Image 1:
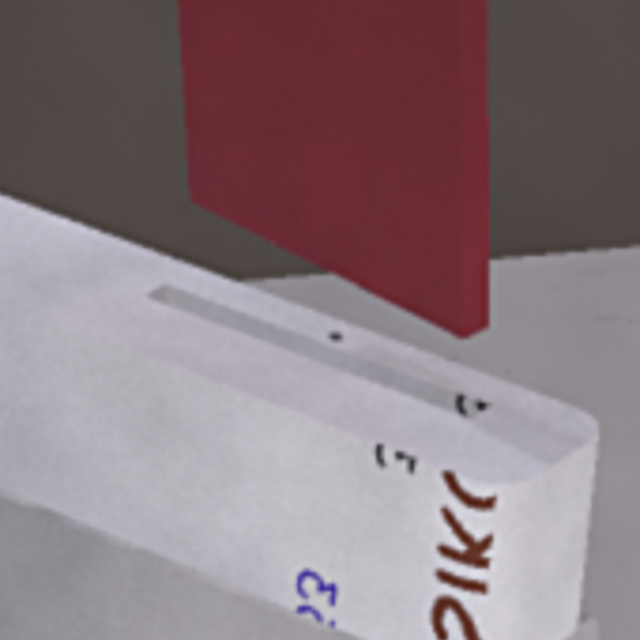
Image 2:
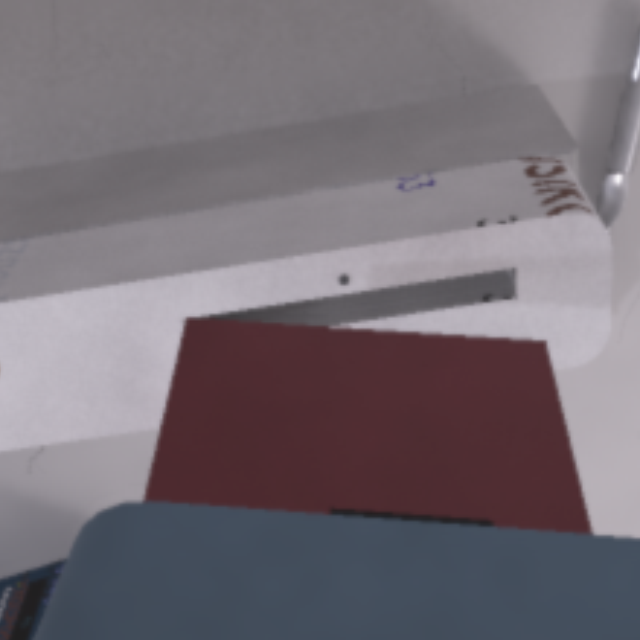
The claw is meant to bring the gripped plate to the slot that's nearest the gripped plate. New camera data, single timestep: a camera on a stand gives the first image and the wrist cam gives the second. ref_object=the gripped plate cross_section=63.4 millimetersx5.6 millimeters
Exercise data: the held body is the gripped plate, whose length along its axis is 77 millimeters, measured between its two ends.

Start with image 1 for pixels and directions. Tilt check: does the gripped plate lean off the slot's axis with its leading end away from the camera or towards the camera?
away

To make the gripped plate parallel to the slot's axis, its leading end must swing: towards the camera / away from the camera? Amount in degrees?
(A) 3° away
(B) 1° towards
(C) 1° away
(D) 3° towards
D

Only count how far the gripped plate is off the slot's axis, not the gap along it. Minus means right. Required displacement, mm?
2.5 mm

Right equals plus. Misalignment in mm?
2.5 mm

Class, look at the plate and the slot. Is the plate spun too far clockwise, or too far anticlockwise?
clockwise

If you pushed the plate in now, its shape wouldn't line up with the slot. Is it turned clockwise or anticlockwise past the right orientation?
It's turned clockwise past it.

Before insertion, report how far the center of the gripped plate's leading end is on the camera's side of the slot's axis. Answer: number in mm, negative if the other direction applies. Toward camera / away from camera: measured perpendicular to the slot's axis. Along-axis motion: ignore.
1.6

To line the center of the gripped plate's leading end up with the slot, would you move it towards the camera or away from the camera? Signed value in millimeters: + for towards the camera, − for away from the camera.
-1.6

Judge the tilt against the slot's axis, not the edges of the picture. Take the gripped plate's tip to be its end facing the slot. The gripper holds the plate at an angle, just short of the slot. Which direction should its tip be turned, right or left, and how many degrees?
Left, 5 degrees
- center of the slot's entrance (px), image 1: (314, 349)
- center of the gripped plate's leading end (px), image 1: (335, 263)
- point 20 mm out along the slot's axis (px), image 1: (320, 233)
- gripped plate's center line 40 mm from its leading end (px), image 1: (327, 22)
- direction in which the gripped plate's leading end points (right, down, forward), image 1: [0.03, 0.79, 0.61]
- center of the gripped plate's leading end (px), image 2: (366, 342)
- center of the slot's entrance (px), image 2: (348, 308)
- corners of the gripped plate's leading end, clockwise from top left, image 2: (186, 316), (545, 339), (539, 367), (187, 345)
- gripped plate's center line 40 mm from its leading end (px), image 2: (367, 483)
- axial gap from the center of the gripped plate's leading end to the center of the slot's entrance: 15.8 mm
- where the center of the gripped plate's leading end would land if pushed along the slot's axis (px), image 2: (364, 305)
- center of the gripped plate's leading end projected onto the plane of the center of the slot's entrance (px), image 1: (329, 355)

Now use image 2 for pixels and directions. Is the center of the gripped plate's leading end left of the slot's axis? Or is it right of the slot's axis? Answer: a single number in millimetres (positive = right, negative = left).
2.9

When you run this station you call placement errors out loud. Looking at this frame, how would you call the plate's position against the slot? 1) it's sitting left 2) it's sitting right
2
